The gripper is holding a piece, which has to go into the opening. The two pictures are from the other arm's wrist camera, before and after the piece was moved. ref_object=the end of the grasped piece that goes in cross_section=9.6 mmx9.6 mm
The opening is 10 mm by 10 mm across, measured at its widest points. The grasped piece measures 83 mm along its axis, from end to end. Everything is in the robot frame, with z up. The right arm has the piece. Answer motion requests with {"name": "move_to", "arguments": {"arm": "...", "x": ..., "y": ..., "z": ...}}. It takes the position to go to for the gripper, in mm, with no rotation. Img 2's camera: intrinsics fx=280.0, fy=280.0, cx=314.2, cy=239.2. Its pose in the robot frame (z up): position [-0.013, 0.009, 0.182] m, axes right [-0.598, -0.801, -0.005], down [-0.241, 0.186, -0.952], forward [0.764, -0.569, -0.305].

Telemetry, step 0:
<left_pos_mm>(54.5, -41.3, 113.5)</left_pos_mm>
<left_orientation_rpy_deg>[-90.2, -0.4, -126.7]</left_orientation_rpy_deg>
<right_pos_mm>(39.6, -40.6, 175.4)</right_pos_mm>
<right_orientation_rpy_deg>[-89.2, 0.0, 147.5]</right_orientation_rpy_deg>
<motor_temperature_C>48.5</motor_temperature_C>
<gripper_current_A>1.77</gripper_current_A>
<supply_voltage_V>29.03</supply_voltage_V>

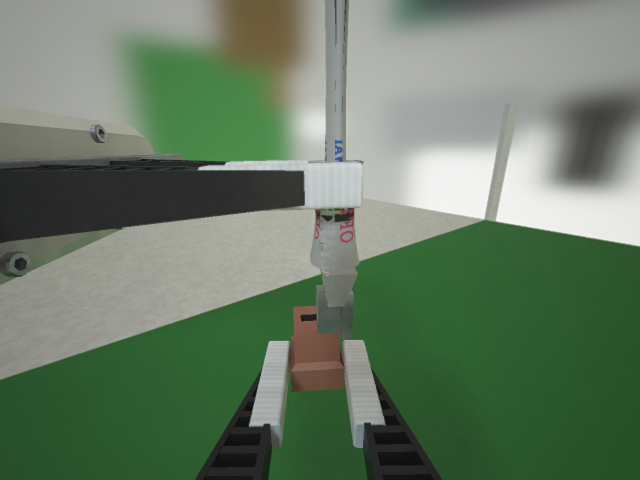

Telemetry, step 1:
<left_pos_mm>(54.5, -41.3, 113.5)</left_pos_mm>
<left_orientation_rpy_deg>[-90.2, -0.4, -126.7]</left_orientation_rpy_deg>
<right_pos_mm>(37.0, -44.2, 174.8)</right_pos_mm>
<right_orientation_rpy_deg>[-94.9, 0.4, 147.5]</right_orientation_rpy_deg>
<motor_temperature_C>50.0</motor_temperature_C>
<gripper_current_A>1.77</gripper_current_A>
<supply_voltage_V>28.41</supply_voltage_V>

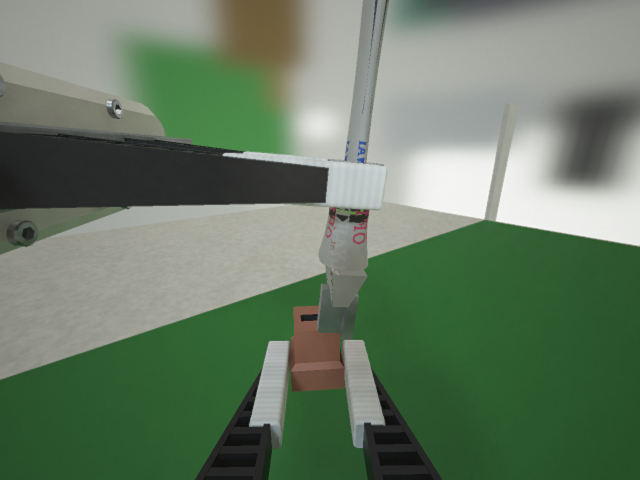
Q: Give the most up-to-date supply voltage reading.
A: 28.41 V
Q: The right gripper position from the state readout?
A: (37.0, -44.2, 174.8)
